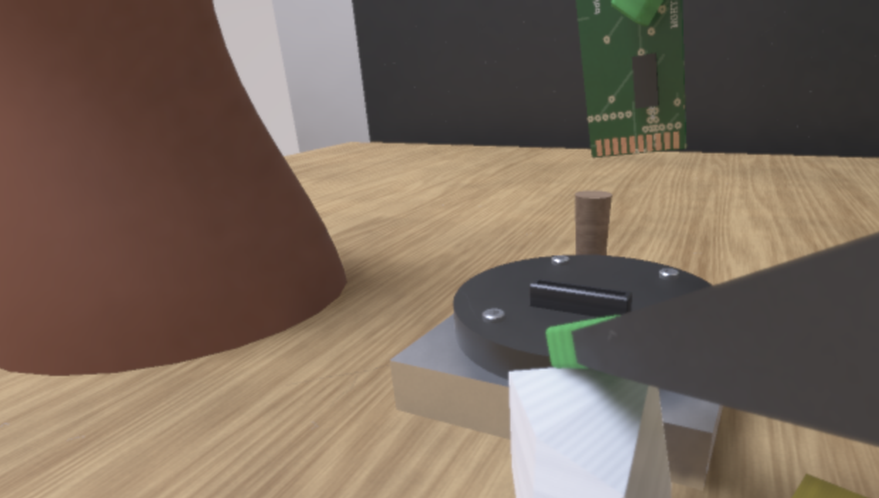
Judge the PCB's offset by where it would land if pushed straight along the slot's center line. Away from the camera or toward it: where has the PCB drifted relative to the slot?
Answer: Away from it
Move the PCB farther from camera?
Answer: No
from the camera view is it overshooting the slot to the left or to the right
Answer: to the right
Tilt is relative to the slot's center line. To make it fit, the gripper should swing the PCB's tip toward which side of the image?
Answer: Left
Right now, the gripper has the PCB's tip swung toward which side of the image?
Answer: Right
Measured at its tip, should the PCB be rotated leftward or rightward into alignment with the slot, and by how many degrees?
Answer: Leftward, 8°
